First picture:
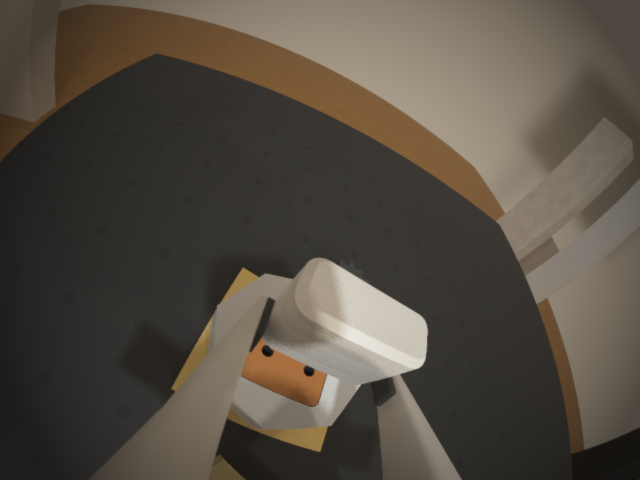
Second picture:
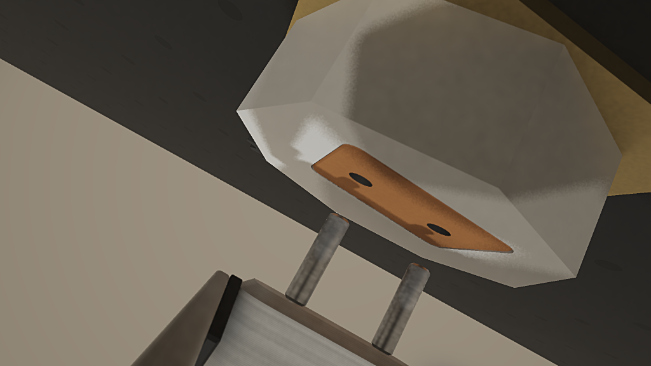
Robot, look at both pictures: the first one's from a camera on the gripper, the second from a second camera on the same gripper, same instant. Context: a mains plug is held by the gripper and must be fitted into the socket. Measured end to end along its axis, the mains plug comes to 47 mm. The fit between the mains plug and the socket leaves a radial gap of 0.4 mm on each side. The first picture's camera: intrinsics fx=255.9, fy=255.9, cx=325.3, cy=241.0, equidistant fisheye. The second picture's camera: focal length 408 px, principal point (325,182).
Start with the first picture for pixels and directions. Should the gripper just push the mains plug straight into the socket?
Yes. It's lined up and straight, so guide it straight in.
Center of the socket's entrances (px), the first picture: (288,361)
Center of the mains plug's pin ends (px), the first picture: (296,356)
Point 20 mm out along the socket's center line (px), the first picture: (310,350)
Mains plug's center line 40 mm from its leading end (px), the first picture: (360,322)
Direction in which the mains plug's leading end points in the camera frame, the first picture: [-0.48, 0.56, 0.67]
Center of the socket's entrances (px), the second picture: (400,205)
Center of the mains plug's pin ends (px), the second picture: (381,242)
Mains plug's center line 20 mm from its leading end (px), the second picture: (331,339)
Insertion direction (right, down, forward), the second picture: [0.49, -0.84, 0.23]
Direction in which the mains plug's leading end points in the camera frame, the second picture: [0.48, -0.84, 0.23]
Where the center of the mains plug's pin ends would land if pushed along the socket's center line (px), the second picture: (400,205)
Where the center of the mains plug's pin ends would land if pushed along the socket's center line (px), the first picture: (288,360)
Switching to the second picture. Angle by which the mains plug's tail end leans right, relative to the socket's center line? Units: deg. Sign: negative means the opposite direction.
0.1
